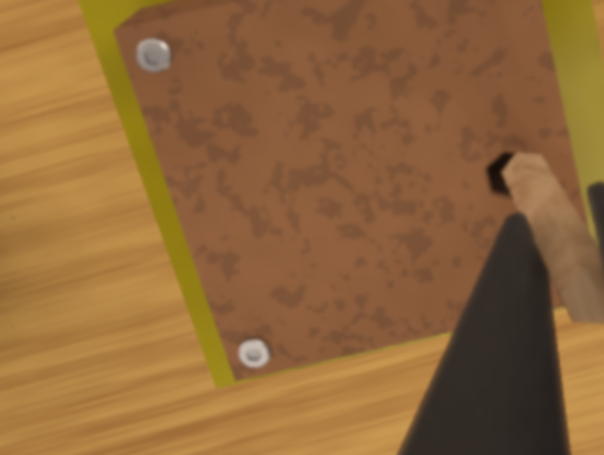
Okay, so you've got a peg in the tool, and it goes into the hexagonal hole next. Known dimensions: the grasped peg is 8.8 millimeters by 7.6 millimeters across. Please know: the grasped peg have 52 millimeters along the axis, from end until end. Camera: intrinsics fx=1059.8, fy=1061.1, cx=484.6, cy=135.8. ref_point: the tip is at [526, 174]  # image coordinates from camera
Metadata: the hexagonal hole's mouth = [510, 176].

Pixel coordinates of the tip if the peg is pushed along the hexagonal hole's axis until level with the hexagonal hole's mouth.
[525, 172]

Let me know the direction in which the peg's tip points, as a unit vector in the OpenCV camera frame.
[-0.13, -0.27, 0.95]

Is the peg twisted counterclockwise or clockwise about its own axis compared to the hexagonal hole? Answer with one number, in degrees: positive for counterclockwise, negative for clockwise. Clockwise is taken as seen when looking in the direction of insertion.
9.9

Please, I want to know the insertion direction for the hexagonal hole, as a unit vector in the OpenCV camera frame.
[-0.06, -0.32, 0.95]

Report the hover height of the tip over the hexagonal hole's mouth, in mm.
1

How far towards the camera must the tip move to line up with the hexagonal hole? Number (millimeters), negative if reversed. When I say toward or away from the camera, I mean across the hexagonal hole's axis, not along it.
0

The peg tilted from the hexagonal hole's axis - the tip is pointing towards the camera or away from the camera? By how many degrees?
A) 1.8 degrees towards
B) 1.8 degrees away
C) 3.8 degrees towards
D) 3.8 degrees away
B

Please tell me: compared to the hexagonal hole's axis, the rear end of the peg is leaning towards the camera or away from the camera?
towards

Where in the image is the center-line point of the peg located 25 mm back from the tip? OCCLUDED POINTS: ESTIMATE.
[552, 223]

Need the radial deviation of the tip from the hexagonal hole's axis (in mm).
3
